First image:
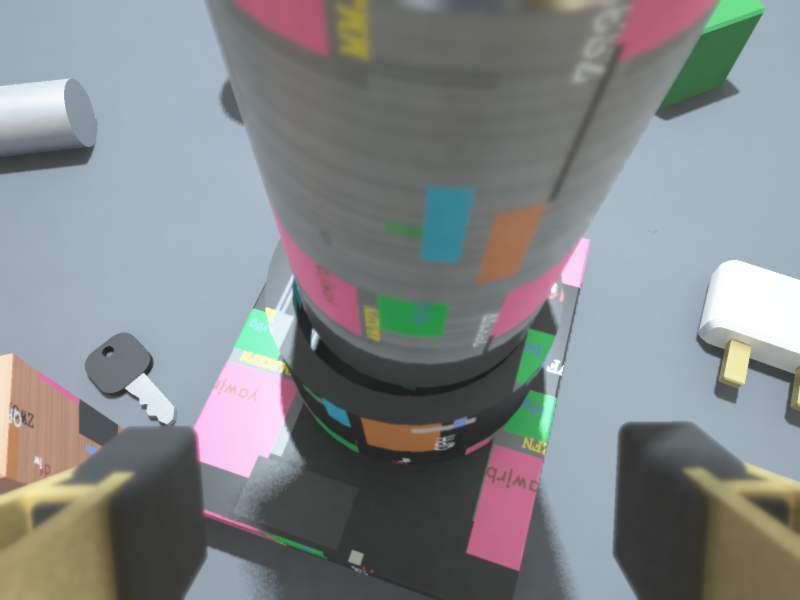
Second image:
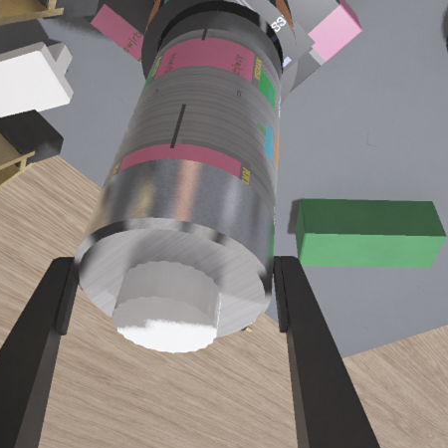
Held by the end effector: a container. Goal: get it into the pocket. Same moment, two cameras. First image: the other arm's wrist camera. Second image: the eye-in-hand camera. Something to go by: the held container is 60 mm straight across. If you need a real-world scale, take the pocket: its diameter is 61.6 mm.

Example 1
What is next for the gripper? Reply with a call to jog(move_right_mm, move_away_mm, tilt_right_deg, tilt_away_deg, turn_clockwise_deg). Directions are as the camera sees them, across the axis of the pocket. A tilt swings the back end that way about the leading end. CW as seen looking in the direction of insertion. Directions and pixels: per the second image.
jog(0.0, -1.8, 5, 0, 0)
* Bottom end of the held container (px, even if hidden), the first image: x=420, y=273
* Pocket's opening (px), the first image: x=413, y=280
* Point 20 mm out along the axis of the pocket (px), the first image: x=413, y=236
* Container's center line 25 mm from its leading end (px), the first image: x=425, y=220
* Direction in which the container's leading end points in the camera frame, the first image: [-0.02, 0.41, 0.91]
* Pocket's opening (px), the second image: x=219, y=66
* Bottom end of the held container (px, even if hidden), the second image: x=219, y=73
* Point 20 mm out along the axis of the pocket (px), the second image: x=218, y=88
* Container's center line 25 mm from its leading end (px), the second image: x=213, y=101
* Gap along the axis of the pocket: 0.25 cm
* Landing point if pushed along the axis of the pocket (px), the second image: x=219, y=70
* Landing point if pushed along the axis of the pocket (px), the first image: x=420, y=278
